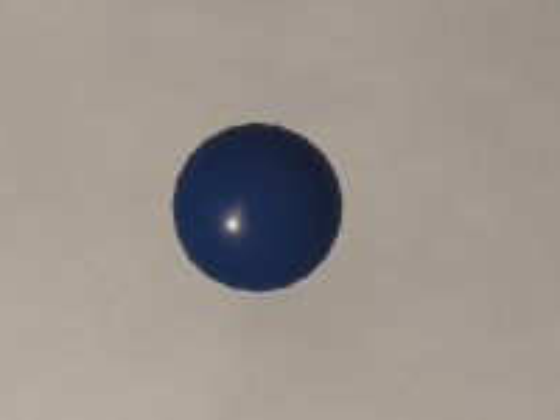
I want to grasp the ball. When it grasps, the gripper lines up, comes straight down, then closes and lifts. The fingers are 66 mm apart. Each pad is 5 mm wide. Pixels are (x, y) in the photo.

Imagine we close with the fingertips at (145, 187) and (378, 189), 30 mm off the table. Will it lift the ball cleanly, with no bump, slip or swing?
Yes
